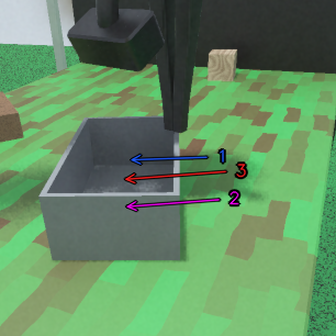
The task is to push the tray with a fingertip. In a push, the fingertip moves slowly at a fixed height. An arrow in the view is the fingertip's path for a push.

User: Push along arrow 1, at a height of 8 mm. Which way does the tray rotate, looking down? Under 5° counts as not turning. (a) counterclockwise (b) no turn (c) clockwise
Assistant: a
